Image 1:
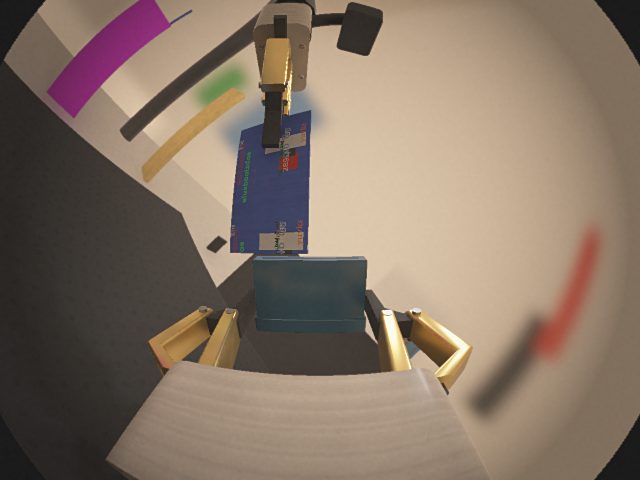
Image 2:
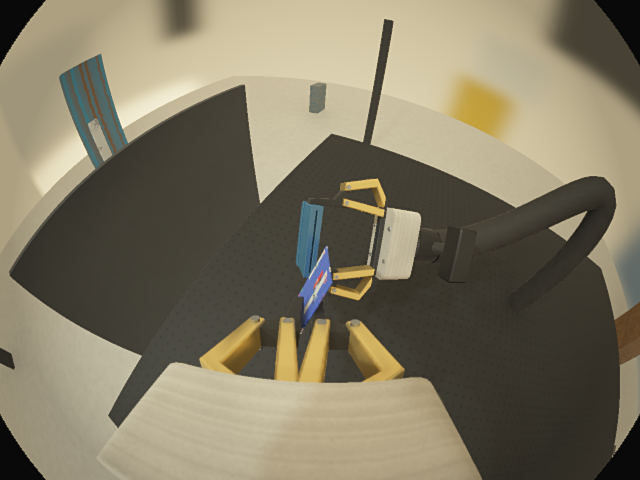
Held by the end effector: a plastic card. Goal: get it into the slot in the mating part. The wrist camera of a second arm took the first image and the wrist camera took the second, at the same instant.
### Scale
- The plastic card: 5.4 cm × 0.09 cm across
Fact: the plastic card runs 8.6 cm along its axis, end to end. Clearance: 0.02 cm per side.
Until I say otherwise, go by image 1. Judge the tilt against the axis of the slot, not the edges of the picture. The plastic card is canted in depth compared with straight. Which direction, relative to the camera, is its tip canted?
Toward the camera
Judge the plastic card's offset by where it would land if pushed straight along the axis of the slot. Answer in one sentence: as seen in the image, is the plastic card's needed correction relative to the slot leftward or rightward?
Its needed correction is rightward.
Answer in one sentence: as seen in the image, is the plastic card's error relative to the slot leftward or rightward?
Its error is leftward.
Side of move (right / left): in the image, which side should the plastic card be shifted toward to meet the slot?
Right
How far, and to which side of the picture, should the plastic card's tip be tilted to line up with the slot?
2.5° to the right
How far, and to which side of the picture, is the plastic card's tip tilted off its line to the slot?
2.5° to the left
